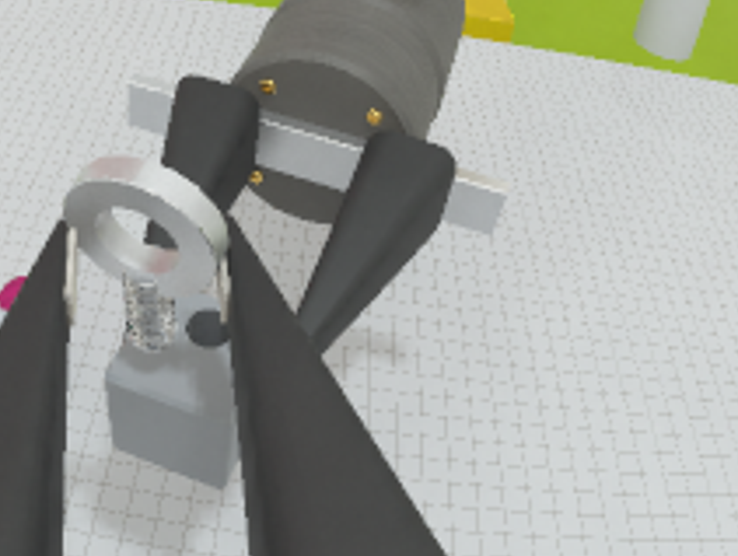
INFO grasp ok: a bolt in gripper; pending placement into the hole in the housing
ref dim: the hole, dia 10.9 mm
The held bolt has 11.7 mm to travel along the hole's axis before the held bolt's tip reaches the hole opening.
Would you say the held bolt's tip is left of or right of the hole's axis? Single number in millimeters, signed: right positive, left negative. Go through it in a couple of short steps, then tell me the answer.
Tip at (152, 332), hole at (209, 328)
Gap along the axis ≈ 11.7 mm
Pushed straight in, it lands at (153, 362)
Its miss has a component of 55.6 px left
Scale that way ≈ 4.49 px/mm
Offset = 55.6 / 4.49 = 12.4 mm
Answer: -12.4
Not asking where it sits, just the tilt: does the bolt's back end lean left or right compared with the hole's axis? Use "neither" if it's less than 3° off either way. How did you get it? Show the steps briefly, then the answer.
Tip at (152, 332)
30 mm back along its center line: (145, 243)
If it were straight, that would be at (150, 239)
The difference has a component of 5.1 px left
At about 5.48 px/mm, that's 5.1 / 5.48 = 0.9 mm
Its back end leans asin(0.9 / 30) = 2° that way, so its tip points right
Answer: neither
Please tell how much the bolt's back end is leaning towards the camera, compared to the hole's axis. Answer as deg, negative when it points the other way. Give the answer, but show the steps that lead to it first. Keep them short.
If it were straight, the bolt would be seen about 35° from end-on
It's seen about 33° from end-on
Its back end leans 35 - 33 = 2° closer to the camera, so its tip points farther from the camera
Answer: +2
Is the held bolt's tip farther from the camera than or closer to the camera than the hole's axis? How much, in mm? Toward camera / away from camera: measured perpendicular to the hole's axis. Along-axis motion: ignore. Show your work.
Tip at (152, 332), hole at (209, 328)
Gap along the axis ≈ 11.7 mm
Pushed straight in, it lands at (153, 362)
Its miss has a component of 35.7 px closer to the camera
Scale that way ≈ 3.7 px/mm
Offset = 35.7 / 3.7 = 9.6 mm
Answer: Closer, 9.6 mm
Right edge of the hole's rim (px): (233, 328)
